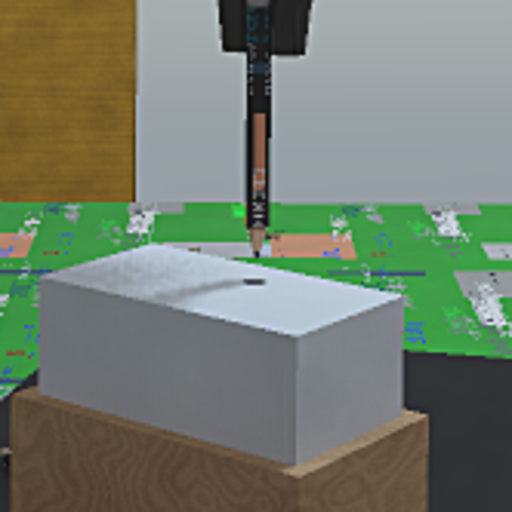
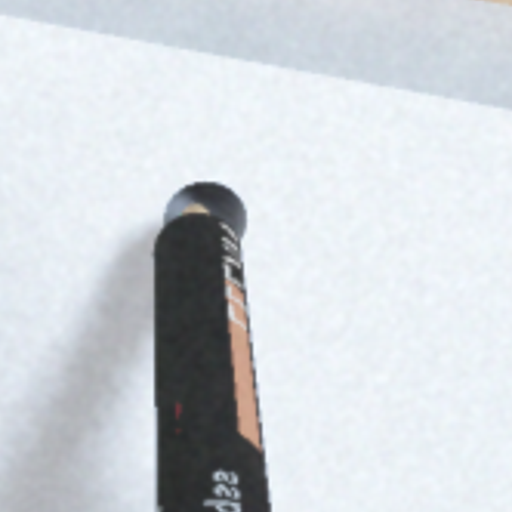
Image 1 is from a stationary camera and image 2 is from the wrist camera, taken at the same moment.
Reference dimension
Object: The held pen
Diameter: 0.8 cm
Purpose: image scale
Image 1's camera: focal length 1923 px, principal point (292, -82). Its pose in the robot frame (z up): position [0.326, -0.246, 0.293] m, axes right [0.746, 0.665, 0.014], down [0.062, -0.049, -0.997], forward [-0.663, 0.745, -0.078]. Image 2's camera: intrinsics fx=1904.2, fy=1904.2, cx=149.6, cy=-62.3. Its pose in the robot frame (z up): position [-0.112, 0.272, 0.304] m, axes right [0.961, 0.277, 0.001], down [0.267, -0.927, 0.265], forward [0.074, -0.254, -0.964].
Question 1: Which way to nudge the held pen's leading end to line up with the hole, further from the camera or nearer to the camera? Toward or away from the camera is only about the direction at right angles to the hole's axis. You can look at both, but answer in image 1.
Nearer

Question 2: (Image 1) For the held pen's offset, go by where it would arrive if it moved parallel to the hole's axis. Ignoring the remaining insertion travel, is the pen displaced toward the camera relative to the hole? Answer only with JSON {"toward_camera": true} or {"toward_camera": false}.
{"toward_camera": false}

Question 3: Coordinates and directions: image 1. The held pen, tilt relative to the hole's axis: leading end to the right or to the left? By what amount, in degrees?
0°

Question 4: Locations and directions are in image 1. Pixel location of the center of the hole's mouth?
(253, 281)

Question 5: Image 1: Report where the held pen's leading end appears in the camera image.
(256, 259)

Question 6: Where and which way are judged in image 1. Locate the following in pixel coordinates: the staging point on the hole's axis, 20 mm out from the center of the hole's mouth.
(254, 220)

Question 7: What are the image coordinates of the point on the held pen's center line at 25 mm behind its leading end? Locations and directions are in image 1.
(257, 183)

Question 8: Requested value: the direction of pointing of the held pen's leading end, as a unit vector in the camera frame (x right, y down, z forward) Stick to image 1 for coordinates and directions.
[-0.01, 1.00, 0.08]

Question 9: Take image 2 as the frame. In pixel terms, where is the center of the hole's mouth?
(205, 220)

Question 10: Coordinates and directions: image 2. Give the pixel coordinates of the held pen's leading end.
(194, 204)

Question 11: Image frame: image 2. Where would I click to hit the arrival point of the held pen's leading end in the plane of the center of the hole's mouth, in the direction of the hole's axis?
(192, 179)

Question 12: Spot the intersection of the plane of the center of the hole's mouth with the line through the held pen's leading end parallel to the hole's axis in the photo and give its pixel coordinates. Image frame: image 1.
(256, 278)
